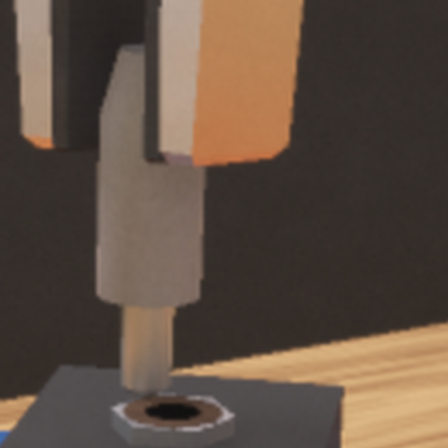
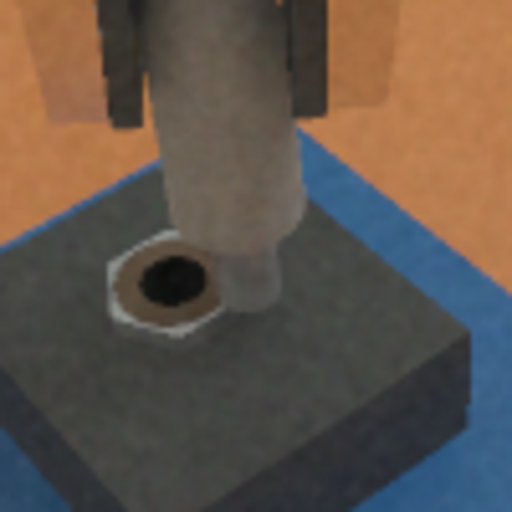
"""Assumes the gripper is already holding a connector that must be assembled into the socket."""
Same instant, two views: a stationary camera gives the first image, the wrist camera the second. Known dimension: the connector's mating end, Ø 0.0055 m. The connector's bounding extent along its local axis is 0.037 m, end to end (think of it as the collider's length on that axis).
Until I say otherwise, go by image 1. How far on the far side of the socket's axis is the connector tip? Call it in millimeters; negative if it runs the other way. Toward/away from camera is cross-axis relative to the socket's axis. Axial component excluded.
6.6
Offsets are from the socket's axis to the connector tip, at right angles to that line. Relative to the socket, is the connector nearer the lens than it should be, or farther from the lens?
Farther
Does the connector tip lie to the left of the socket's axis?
yes
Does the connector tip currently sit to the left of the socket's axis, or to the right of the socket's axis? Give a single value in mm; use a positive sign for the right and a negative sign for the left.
-3.0
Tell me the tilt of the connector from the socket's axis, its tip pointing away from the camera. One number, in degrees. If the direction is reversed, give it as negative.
1
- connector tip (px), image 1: (145, 390)
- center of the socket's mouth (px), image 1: (172, 411)
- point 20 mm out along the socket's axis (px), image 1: (177, 227)
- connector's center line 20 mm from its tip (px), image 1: (150, 211)
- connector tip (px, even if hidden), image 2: (250, 295)
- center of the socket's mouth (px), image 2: (173, 281)
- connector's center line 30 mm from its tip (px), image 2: (211, 25)
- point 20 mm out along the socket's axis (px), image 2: (144, 111)
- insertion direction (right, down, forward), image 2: [0.10, 0.81, 0.58]
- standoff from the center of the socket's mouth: 0.2 mm
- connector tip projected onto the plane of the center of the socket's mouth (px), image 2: (251, 296)
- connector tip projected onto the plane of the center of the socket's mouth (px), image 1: (145, 392)
